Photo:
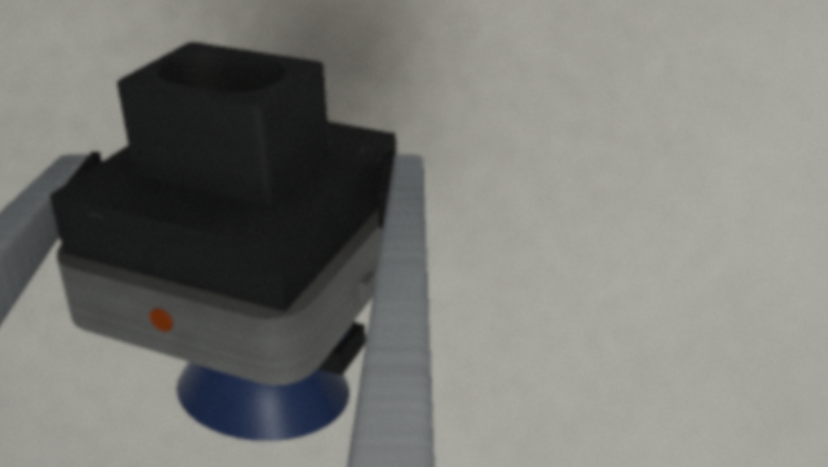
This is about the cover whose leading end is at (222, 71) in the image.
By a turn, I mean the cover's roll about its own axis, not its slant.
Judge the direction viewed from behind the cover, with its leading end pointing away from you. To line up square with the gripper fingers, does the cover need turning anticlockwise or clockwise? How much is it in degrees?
21.3 deg clockwise
